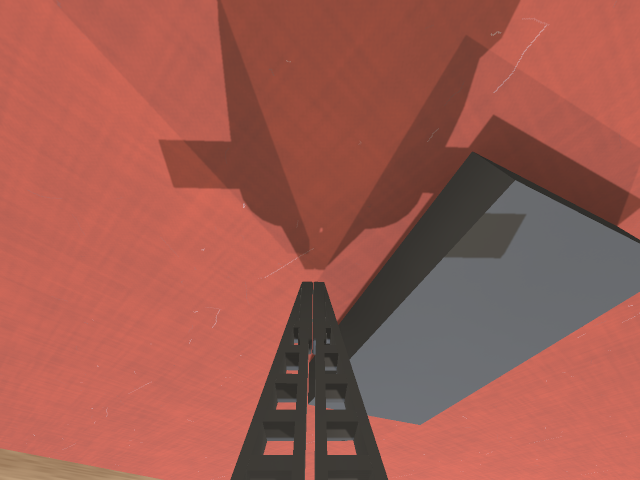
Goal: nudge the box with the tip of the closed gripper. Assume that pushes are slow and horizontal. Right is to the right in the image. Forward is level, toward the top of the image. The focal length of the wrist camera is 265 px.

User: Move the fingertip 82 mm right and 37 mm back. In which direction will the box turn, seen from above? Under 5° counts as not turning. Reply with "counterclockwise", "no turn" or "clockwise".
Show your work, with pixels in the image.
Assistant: The push goes from (313, 288) to (456, 333).
In the image, it goes mostly right.
The center of mass is at (438, 329).
The push's line passes through the center of mass.
Pushing right, through the center of mass, slides it with almost no turn.
Answer: no turn

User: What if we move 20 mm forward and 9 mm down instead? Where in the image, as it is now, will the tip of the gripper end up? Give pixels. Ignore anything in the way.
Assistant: (312, 245)

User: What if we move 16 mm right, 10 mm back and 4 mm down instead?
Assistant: (344, 295)
